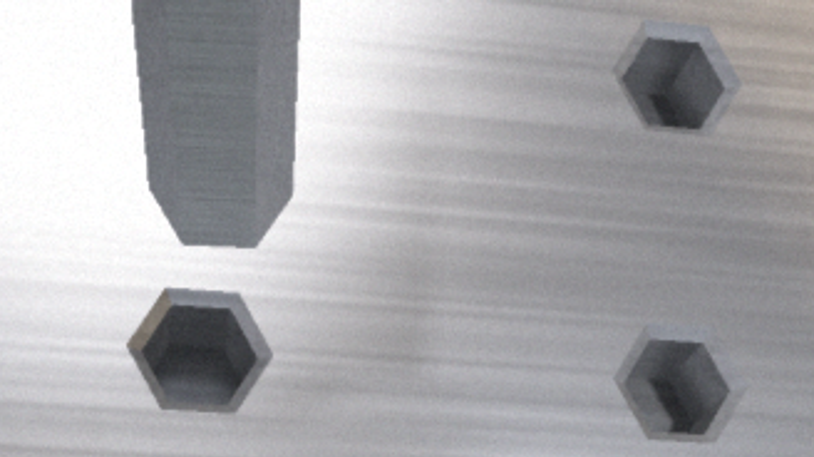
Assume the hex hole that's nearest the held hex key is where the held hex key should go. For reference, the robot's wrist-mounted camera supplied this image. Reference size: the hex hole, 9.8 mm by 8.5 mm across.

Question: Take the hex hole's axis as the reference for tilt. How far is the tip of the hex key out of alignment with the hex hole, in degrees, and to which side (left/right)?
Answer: 4.9 degrees, right

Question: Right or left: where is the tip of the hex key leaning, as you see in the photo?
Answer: right

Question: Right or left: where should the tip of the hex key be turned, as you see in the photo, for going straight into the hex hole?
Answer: left

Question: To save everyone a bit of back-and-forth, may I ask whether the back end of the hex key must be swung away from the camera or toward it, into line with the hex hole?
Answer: Toward

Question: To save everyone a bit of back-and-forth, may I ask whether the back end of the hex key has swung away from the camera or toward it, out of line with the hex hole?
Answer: Away

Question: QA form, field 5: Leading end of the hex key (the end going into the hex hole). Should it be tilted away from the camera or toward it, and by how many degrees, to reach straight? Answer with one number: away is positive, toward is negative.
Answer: 8.8°

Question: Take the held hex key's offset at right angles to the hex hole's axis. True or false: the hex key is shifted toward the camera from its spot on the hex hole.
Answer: True
